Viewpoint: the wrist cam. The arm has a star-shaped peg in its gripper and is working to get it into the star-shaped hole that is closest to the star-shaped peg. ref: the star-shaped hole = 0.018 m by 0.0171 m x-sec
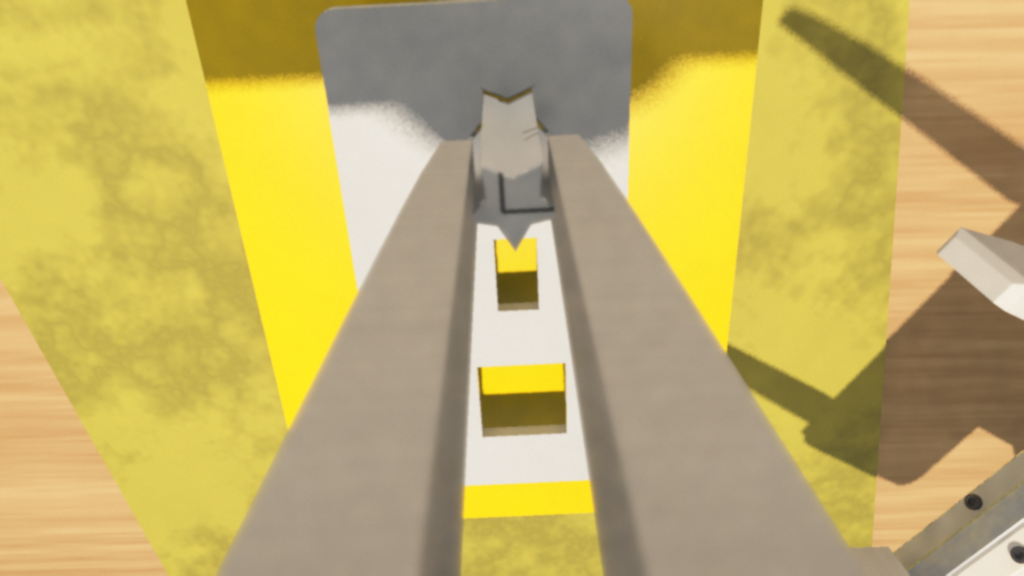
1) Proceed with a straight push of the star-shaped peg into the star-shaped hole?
Yes. It's lined up and straight, so guide it straight in.
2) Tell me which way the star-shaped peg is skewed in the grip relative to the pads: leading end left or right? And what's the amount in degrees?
0 degrees
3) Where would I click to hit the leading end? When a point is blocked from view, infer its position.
(509, 124)
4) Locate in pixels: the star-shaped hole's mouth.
(509, 122)
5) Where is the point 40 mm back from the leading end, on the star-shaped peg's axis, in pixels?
(512, 187)
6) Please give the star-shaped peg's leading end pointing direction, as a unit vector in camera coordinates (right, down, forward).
[-0.02, -0.47, 0.88]
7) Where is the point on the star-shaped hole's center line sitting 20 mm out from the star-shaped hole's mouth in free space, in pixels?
(510, 150)
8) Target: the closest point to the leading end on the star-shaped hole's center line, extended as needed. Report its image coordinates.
(509, 124)
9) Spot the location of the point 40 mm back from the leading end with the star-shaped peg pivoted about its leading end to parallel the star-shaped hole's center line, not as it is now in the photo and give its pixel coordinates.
(511, 187)
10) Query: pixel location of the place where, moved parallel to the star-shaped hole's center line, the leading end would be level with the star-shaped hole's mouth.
(509, 122)
